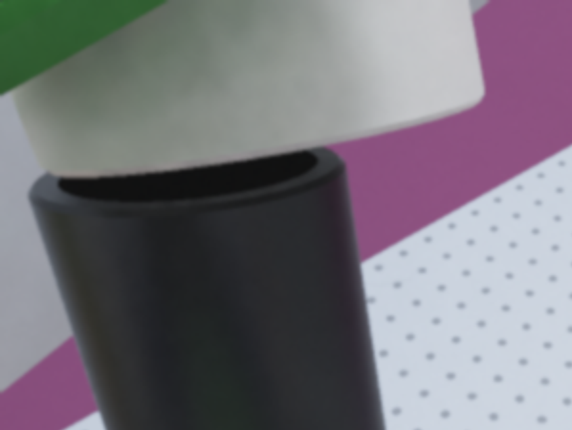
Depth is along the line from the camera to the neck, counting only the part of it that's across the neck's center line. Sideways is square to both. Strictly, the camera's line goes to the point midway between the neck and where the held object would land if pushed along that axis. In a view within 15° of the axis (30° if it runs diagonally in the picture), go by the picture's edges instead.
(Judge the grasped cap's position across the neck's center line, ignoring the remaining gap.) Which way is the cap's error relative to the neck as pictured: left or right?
Right

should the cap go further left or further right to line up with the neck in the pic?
further left

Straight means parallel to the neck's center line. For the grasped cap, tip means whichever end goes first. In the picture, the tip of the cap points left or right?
right

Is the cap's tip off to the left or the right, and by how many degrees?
The right, 4.9°

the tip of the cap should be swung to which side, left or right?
left

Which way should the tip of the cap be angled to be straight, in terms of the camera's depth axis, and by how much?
Away from the camera, 5.8°

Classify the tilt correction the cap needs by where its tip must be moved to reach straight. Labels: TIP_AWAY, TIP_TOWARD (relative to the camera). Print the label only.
TIP_AWAY

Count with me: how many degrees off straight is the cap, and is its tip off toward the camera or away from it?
5.8 degrees, toward the camera.
